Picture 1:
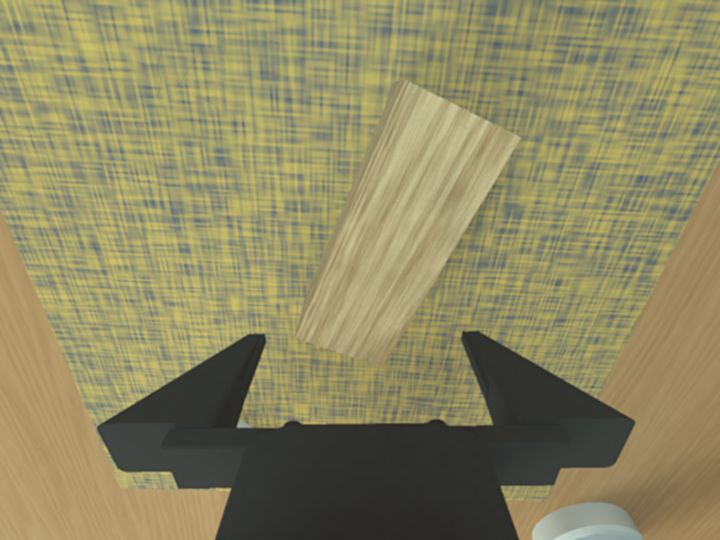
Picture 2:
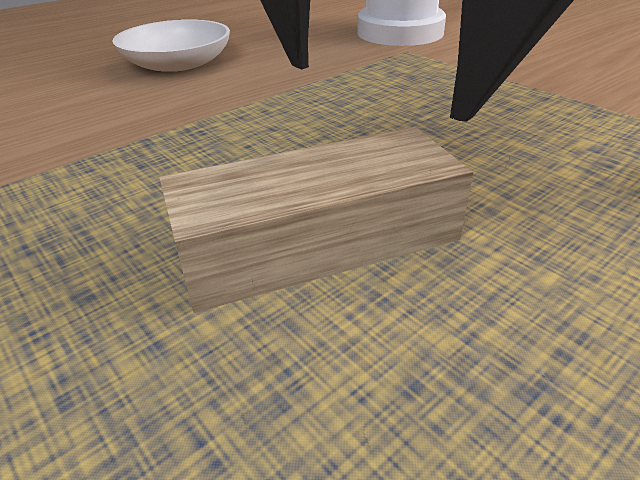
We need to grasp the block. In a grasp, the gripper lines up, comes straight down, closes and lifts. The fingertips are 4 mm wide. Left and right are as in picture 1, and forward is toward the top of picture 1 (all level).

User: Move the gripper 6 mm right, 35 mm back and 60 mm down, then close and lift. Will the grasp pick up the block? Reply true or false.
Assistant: false

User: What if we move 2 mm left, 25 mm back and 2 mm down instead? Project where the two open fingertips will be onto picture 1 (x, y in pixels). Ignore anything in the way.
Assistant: (268, 382) and (446, 380)

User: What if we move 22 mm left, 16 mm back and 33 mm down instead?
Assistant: (241, 321) and (395, 319)

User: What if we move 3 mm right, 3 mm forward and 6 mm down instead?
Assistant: (277, 322) and (467, 319)

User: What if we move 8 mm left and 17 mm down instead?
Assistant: (257, 312) and (433, 310)

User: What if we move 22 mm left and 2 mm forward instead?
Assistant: (209, 333) and (405, 330)

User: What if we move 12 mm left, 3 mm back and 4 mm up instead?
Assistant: (233, 350) and (431, 348)
